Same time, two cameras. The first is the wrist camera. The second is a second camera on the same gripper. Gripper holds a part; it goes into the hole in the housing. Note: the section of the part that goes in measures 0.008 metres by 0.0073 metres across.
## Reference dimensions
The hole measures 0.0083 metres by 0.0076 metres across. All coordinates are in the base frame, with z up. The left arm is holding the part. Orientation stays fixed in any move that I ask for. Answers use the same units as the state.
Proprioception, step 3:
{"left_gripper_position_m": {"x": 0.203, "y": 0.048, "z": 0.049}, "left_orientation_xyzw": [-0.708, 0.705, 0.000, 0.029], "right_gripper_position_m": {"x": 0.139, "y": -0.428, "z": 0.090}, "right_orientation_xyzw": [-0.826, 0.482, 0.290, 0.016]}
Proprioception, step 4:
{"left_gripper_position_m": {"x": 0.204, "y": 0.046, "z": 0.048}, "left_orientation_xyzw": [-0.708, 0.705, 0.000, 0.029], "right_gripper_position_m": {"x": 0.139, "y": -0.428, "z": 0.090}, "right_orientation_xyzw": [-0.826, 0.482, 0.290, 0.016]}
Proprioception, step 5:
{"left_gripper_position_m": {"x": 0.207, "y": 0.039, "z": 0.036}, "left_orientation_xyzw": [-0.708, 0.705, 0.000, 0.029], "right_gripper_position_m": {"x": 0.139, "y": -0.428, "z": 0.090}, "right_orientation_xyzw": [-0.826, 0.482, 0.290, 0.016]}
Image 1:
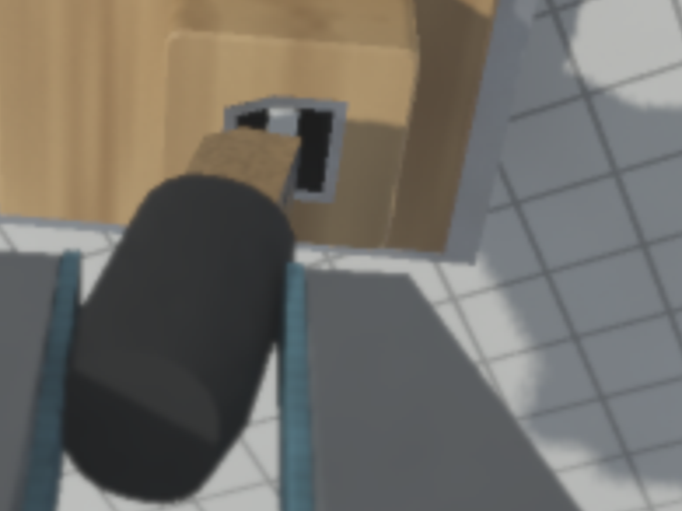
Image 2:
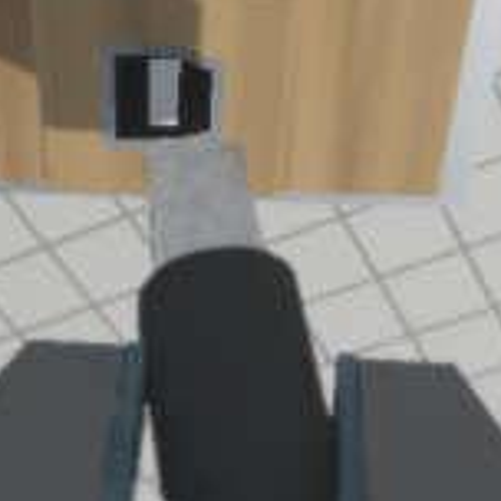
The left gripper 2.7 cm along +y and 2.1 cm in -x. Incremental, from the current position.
{"x": -0.021, "y": 0.027, "z": 0.000}
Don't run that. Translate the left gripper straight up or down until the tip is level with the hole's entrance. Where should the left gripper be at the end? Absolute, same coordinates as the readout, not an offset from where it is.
{"x": 0.207, "y": 0.039, "z": 0.030}
